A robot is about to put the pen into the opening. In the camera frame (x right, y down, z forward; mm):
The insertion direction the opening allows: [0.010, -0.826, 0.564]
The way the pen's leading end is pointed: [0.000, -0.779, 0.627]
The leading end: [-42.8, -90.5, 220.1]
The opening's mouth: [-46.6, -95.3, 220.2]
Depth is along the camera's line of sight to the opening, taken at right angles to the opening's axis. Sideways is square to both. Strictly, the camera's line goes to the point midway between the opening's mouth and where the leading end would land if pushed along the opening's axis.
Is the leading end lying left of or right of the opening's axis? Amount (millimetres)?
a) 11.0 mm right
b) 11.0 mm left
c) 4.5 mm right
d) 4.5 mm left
c
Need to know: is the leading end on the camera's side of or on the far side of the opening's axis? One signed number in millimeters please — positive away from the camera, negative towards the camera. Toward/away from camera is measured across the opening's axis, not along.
+1.1
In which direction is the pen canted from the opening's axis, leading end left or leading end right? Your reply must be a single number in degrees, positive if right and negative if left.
+1
